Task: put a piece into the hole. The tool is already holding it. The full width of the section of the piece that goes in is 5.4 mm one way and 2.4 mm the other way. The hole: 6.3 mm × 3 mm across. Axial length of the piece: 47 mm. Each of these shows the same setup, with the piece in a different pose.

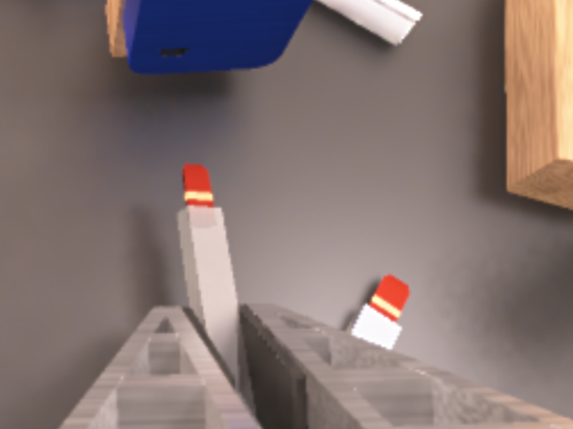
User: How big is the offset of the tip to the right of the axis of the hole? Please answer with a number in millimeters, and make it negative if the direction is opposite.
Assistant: -0.3
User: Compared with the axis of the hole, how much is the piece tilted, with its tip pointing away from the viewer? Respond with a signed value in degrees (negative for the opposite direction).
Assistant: 0
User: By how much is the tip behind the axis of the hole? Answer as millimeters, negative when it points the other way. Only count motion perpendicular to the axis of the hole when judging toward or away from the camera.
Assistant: 1.3
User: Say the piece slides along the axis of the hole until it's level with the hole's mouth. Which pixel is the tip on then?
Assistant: [172, 55]

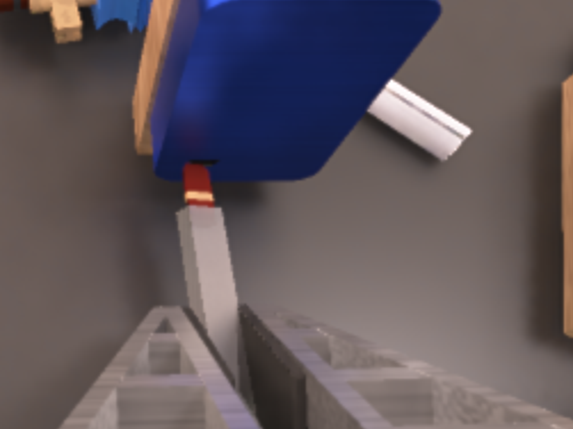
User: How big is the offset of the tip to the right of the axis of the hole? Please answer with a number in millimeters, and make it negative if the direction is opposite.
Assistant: -2.3
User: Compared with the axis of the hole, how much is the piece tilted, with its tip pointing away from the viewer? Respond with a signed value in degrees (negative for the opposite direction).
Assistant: -4
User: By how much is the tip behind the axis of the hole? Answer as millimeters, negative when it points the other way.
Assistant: -2.2
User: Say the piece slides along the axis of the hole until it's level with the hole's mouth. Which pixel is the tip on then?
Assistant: [191, 159]

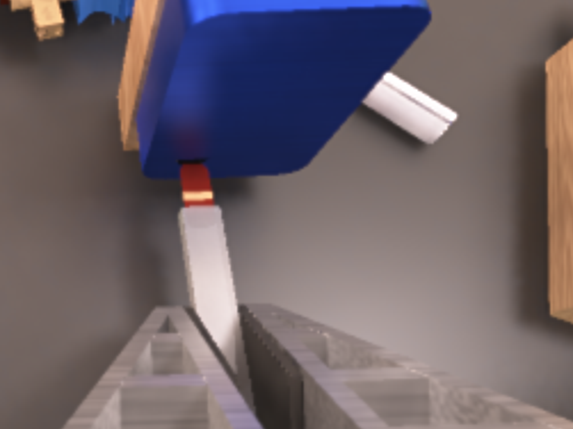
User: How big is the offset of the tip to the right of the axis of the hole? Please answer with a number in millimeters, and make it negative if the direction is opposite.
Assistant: 0.0
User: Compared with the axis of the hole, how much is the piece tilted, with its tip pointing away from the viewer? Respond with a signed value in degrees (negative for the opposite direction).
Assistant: 0
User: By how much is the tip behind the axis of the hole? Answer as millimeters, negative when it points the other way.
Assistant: 0.0
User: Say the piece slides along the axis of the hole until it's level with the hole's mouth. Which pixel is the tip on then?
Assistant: [191, 162]
